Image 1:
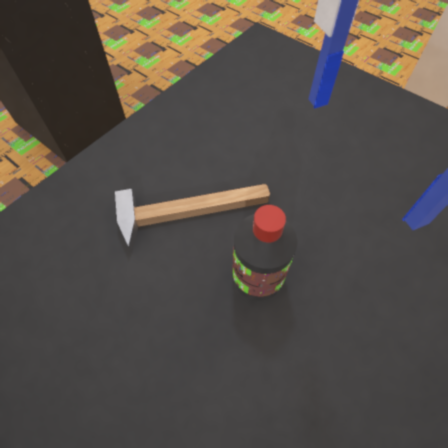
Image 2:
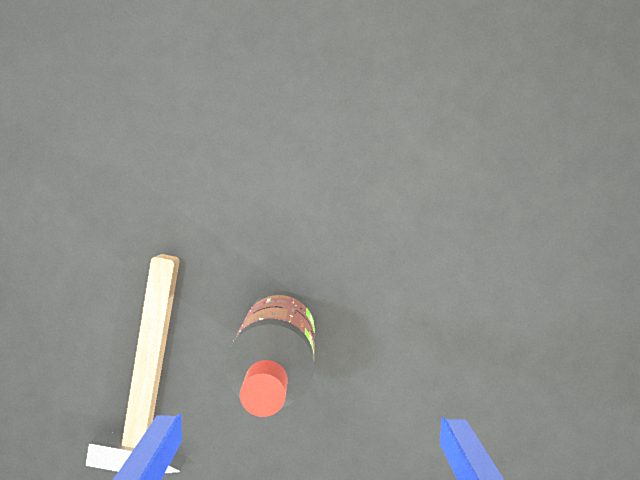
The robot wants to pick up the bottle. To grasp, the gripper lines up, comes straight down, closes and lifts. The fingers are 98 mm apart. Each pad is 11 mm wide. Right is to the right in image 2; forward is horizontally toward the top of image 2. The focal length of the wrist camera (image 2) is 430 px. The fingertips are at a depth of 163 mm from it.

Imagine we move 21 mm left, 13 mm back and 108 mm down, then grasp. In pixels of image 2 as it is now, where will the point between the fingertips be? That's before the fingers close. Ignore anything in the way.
(279, 350)

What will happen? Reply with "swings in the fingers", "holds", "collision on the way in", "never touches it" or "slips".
never touches it

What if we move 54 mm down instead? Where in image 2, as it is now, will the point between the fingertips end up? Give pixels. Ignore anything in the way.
(312, 368)

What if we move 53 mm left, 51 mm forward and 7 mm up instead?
(157, 304)

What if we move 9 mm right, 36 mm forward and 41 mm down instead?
(332, 306)

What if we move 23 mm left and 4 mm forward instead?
(250, 420)
